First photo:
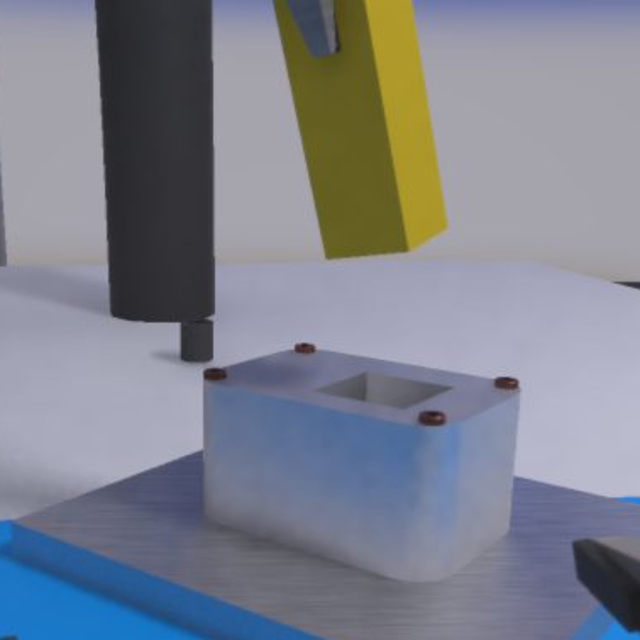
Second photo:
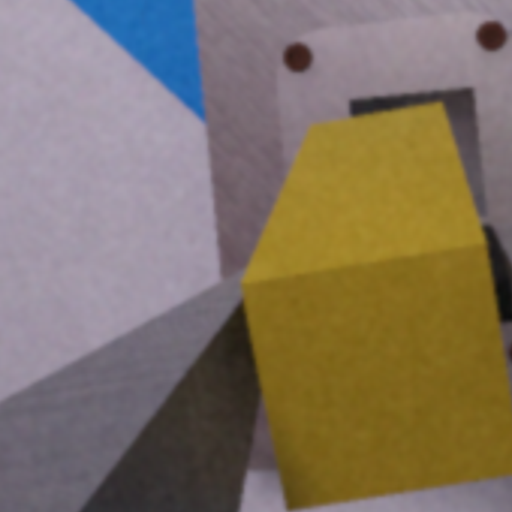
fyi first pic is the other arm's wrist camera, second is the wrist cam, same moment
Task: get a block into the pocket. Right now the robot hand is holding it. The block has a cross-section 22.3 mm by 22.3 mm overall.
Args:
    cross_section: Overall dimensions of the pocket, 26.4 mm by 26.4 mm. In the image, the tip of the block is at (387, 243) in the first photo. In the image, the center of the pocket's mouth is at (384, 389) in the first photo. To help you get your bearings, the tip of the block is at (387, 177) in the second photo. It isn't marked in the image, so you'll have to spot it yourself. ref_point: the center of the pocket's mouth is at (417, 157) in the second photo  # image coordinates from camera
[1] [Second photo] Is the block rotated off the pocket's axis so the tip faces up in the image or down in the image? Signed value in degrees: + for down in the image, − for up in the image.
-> -8
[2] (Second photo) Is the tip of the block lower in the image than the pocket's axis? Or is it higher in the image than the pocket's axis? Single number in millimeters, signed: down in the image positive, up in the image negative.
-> -0.1
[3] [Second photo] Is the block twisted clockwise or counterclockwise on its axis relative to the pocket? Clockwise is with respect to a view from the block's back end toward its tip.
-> Counterclockwise
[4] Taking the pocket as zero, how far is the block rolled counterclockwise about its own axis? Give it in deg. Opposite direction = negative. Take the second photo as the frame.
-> 3
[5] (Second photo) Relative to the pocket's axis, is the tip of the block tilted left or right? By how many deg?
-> Left, 11°
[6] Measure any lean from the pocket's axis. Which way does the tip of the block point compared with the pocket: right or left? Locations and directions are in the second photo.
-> Left
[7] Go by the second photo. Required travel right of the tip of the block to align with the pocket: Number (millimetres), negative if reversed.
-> -1.4
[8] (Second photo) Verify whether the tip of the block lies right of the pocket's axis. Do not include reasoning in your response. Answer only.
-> Yes
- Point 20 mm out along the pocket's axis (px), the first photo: (387, 311)
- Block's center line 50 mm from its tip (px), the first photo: (347, 25)
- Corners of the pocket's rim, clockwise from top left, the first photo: (311, 391), (367, 371), (454, 387), (404, 409)
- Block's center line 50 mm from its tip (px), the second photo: (385, 285)
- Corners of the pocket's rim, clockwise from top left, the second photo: (348, 99), (473, 86), (487, 216), (361, 225)
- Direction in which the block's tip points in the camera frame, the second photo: [0.00, -0.13, 0.99]
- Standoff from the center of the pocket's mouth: 36.6 mm
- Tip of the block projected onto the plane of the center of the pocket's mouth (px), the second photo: (423, 156)
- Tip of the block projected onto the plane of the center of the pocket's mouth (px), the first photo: (381, 390)
